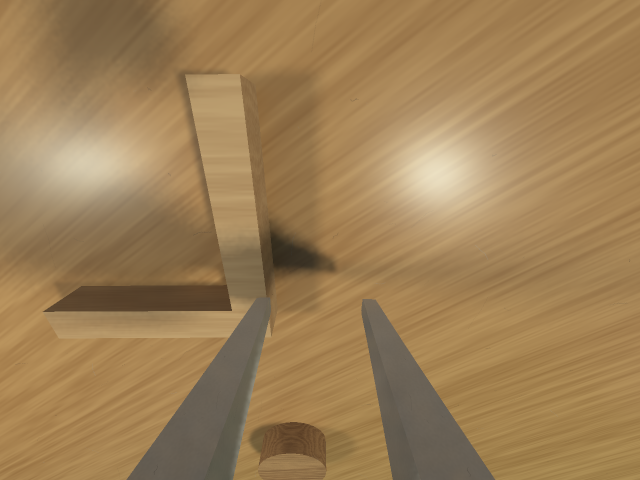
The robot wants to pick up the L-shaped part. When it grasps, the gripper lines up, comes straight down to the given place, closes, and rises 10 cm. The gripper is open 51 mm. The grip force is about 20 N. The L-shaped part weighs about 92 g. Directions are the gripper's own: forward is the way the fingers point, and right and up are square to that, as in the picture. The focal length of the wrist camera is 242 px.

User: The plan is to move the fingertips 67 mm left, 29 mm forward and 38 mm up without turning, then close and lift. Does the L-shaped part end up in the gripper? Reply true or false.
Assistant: false

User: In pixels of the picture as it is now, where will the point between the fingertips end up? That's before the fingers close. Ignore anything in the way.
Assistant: [205, 219]
